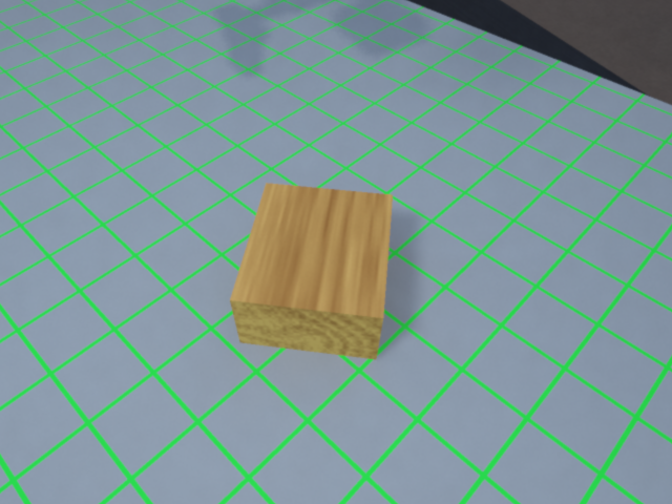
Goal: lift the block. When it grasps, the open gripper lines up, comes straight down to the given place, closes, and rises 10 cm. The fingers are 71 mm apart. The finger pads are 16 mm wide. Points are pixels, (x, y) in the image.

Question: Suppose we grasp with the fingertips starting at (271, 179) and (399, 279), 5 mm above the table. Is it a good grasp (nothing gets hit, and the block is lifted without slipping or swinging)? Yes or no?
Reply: No
